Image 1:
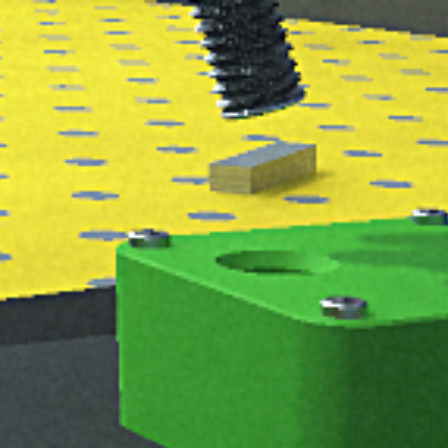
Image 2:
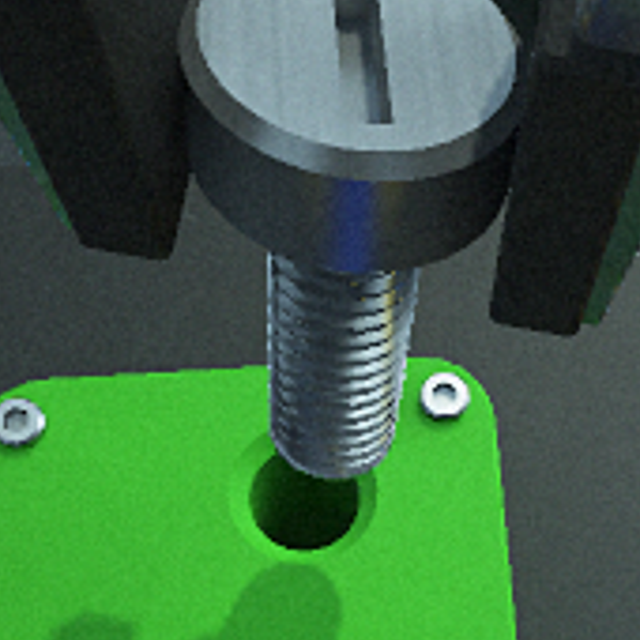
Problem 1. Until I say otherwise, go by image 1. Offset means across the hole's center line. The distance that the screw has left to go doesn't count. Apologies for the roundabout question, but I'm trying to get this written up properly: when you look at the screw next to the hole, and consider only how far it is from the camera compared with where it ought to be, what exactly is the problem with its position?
It's too far from the camera

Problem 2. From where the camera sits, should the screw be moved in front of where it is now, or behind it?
in front

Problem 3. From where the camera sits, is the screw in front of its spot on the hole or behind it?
behind

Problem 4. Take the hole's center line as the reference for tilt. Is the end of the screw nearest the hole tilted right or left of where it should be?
right

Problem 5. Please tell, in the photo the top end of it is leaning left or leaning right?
left

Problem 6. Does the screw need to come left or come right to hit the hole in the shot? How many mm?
Right, 1.6 mm

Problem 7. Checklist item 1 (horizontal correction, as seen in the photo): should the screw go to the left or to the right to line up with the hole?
Right

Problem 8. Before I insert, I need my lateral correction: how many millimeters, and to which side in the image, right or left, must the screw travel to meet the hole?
1.6 mm, right
